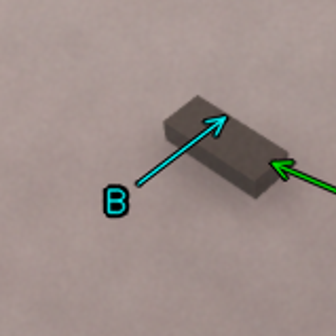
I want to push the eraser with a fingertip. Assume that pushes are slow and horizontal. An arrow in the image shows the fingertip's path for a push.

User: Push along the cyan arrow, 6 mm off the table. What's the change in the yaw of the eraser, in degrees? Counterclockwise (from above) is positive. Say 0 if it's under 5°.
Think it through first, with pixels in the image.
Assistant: The push goes from [138, 183] to [224, 118].
In the image, it goes mostly right.
The center of mass is at [225, 145].
The push's line passes above the center of mass.
Pushing right, above the center of mass, turns it clockwise.
Answer: -57
